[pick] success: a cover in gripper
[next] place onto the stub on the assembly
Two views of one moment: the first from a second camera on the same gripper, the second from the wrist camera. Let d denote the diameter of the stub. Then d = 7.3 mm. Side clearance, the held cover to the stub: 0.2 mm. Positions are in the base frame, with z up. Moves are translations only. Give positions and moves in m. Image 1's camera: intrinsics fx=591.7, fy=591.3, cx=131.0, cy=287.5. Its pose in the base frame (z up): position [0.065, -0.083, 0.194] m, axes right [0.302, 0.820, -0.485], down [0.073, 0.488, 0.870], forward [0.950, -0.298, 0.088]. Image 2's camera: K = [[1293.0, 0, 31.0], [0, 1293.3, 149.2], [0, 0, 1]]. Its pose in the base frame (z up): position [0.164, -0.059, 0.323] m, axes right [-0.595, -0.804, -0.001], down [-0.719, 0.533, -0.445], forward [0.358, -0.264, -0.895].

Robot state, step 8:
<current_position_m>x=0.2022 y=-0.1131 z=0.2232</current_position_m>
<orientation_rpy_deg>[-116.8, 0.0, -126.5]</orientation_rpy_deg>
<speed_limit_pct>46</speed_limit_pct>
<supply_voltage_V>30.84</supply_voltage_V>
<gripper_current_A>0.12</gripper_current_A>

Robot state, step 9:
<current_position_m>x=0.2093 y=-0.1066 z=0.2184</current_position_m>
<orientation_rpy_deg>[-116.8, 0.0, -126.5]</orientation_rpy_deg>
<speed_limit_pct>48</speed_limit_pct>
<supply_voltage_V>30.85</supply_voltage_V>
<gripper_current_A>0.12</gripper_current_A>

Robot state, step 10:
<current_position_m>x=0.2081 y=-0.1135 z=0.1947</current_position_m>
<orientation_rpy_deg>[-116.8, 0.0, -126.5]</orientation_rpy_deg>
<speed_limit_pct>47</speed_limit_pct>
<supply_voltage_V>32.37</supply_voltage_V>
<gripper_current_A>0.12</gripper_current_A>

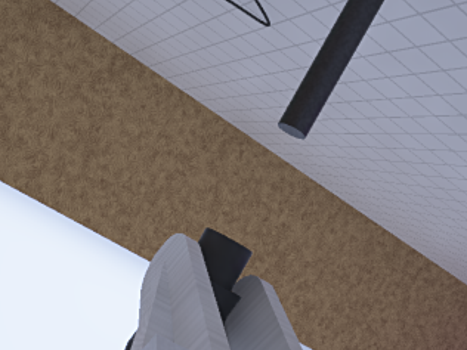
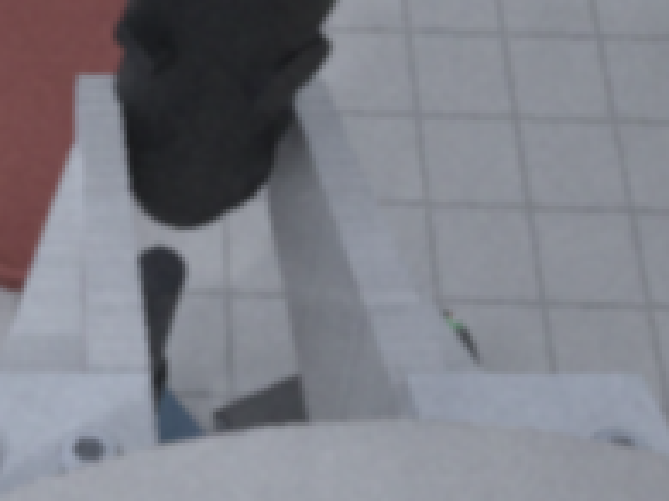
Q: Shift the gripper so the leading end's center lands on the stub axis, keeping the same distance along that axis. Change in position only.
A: x=0.0000 y=0.0000 z=0.0000
